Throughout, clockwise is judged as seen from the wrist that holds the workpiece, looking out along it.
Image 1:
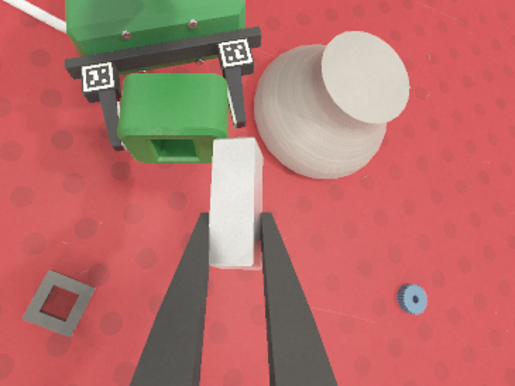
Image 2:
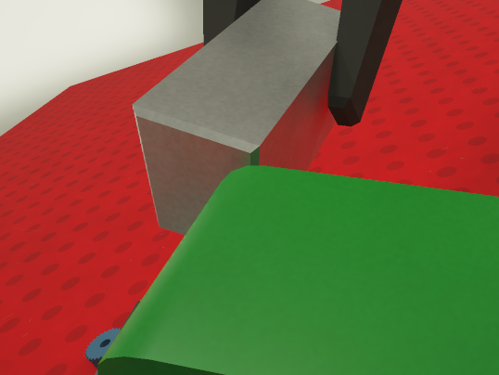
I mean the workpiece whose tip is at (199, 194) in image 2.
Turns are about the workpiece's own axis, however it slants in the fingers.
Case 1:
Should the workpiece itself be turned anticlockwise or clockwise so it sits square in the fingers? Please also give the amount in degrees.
Clockwise, 12°
